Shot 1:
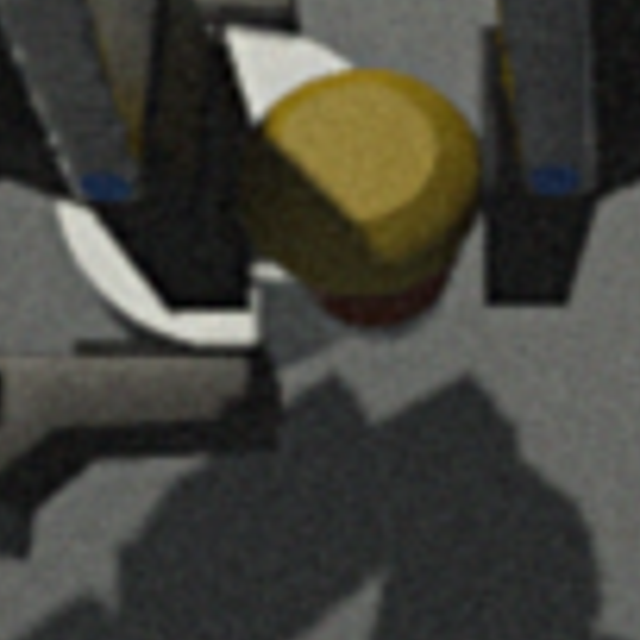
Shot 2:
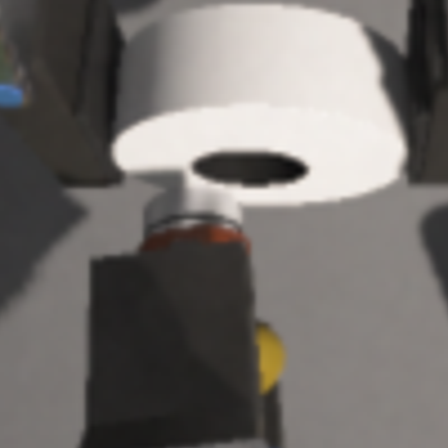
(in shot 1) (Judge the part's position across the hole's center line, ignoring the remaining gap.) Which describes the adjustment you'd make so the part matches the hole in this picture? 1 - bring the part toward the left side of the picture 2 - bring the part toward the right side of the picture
1
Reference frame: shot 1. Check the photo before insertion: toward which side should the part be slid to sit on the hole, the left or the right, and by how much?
The left, 17.5 mm
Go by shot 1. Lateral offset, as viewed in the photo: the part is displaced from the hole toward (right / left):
Right
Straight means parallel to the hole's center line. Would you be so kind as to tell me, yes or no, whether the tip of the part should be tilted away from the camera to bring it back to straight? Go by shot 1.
Yes
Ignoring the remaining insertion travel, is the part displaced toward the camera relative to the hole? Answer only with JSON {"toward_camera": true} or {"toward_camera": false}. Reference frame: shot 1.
{"toward_camera": true}
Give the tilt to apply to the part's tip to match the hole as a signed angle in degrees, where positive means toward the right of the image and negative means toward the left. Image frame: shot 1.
-11°
